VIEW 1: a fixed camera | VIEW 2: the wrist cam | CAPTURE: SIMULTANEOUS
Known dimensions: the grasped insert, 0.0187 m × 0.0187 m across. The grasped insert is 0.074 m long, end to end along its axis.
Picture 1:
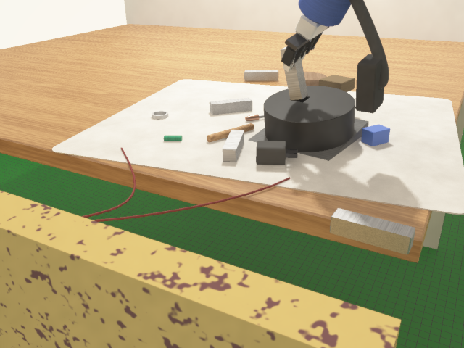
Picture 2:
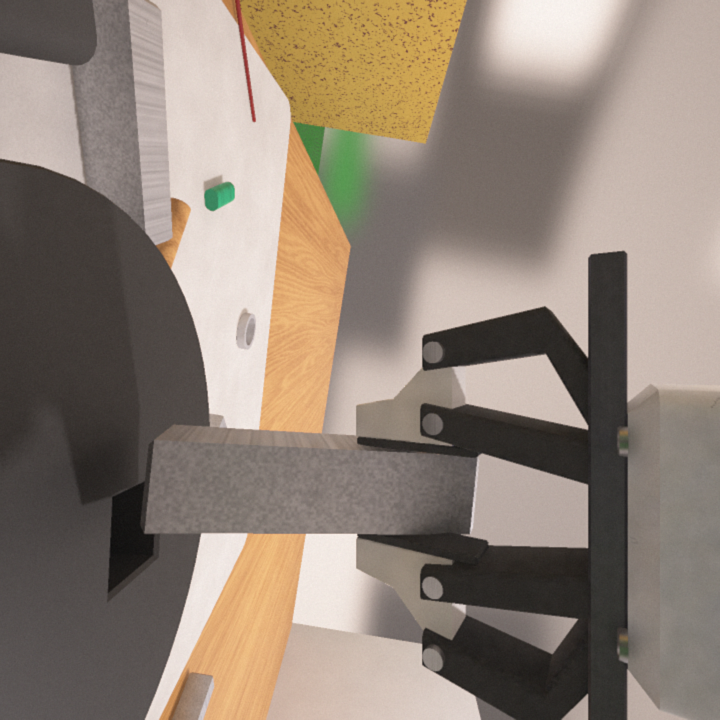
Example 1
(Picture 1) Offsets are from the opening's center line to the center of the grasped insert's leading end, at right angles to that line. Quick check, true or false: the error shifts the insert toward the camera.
True

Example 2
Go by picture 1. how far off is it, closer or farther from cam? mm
closer, 17.1 mm

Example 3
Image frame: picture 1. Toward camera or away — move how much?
17.1 mm away from the camera.

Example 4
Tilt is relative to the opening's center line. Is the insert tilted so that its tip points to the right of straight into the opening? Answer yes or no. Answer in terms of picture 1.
yes

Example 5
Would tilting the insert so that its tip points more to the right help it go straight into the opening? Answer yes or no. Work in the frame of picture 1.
no

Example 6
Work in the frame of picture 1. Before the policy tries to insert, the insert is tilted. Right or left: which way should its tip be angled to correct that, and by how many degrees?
Left, 10 degrees

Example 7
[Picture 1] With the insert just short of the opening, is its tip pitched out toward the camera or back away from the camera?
Out toward the camera

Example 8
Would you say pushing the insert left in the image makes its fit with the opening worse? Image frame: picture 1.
Yes
